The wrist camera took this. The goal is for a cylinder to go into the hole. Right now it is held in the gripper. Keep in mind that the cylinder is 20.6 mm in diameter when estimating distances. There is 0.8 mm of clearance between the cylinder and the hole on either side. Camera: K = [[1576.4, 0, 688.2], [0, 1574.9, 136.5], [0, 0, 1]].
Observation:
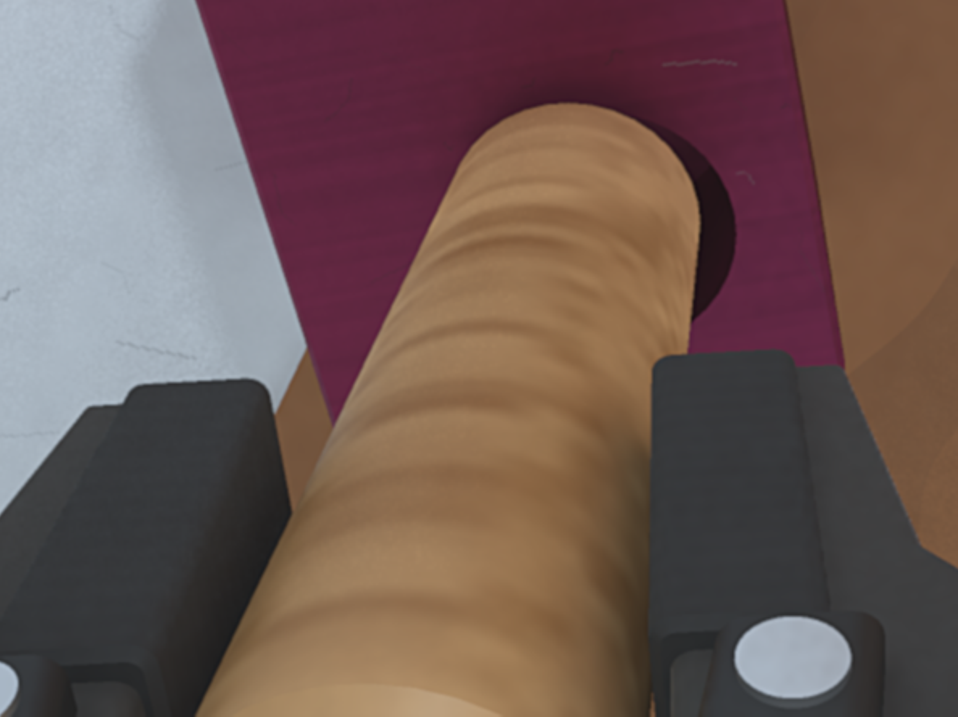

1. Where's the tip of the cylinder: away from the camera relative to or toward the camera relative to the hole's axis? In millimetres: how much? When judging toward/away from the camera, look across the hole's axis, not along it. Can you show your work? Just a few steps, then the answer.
Tip at [575, 215], hole at [604, 235]
Gap along the axis ≈ 2.2 mm
Pushed straight in, it lands at [577, 204]
Its miss has a component of 25.8 px toward the camera
Scale that way ≈ 10.72 px/mm
Offset = 25.8 / 10.72 = 2.4 mm
Final answer: toward, 2.4 mm
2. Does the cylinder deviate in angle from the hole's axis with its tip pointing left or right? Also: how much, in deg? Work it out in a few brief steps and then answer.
Tip at [575, 215]
50 mm back along its center line: [466, 605]
If it were straight, that would be at [500, 621]
The difference has a component of 36.1 px left
At about 18.93 px/mm, that's 36.1 / 18.93 = 1.9 mm
Its tail end leans asin(1.9 / 50) = 2° that way, so its tip points right
Final answer: right, 2°
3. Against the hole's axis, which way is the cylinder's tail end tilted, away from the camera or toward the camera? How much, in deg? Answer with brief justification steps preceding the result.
If it were straight, the cylinder would be seen about 26° from end-on
It's seen about 25° from end-on
Its tail end leans 26 - 25 = 1° toward the camera, so its tip points away from the camera
Final answer: toward, 1°
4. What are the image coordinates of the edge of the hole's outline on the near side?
[624, 114]
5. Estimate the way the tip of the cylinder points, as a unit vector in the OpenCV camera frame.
[0.05, -0.37, 0.93]
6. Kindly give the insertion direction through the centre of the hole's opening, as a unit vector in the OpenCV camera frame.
[0.01, -0.38, 0.92]
